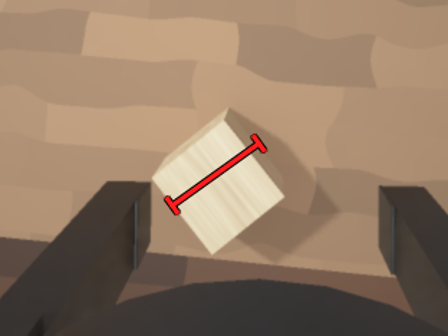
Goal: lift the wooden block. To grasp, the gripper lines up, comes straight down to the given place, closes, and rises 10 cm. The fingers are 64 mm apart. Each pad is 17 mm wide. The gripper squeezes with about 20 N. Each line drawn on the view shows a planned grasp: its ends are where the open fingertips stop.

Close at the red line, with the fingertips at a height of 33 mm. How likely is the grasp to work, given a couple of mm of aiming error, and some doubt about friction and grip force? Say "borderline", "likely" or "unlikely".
likely
